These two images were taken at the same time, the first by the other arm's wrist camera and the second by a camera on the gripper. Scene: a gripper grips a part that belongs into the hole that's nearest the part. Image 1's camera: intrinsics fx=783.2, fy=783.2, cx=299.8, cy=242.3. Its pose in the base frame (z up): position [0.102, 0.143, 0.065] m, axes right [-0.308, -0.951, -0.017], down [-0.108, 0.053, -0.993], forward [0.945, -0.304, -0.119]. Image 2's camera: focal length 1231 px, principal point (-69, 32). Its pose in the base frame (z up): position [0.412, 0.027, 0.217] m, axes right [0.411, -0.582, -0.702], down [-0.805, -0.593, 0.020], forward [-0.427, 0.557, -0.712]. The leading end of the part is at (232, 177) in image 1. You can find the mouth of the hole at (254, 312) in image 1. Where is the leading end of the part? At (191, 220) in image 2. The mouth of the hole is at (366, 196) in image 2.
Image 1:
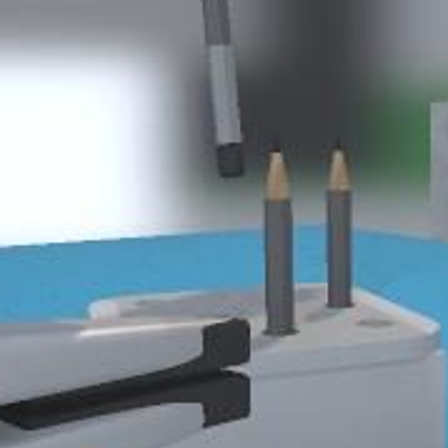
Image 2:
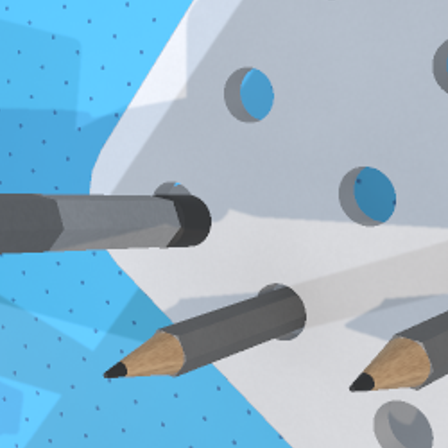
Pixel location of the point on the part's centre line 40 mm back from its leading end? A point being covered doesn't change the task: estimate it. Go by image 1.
(218, 39)

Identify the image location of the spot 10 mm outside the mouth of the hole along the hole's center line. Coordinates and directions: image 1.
(253, 279)

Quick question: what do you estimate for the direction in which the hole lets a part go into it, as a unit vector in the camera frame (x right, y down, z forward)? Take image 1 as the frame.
[0.02, 0.99, 0.12]

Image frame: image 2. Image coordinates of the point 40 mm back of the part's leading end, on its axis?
(28, 222)

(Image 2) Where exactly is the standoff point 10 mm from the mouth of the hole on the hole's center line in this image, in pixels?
(339, 203)

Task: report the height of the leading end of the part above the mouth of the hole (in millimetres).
41.3 mm

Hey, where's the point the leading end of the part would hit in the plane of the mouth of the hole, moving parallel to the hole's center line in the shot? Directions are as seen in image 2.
(321, 190)

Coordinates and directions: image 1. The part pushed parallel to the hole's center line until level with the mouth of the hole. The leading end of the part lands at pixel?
(236, 317)

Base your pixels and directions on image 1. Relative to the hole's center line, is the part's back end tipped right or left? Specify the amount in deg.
Left, 4°

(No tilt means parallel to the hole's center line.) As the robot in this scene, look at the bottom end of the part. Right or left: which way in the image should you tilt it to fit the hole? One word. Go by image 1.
left

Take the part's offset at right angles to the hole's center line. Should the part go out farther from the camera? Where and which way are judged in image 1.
Yes

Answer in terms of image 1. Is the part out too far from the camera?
No

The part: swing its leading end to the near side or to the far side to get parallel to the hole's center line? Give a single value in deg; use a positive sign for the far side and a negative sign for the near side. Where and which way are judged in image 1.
+6

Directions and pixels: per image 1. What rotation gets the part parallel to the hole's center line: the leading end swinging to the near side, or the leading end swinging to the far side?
Far side
